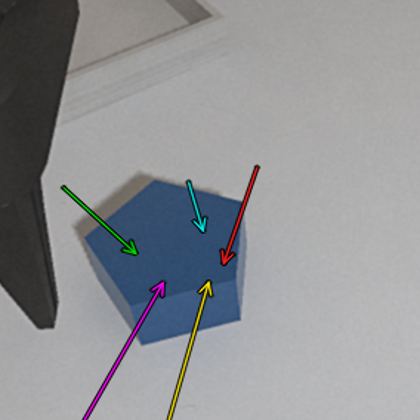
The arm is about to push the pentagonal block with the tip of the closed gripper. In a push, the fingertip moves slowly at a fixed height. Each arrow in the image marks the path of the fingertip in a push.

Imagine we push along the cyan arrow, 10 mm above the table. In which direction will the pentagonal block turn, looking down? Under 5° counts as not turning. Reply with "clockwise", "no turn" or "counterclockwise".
clockwise
